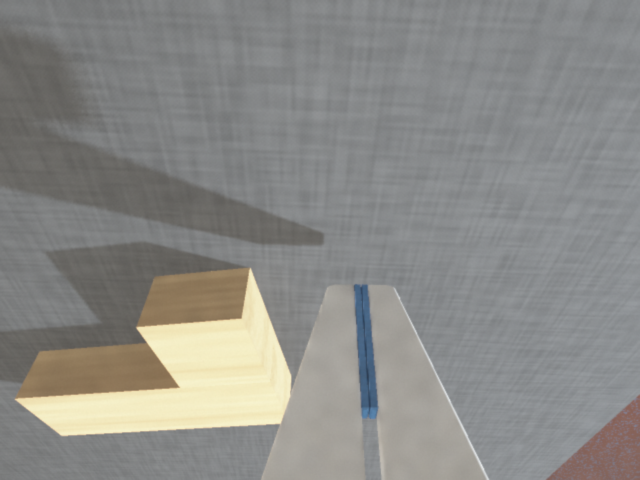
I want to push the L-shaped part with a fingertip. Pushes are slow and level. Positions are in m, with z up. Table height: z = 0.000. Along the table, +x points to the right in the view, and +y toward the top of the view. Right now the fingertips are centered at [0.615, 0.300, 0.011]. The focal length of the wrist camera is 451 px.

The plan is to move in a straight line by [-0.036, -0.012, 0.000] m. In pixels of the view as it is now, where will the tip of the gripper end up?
[221, 317]

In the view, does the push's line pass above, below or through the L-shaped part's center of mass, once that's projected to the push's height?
Above it

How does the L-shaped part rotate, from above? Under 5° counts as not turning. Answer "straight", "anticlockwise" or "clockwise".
anticlockwise

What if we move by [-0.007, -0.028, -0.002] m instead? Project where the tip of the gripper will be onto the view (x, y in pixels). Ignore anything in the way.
[331, 344]

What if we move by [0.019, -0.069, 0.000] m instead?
[402, 414]
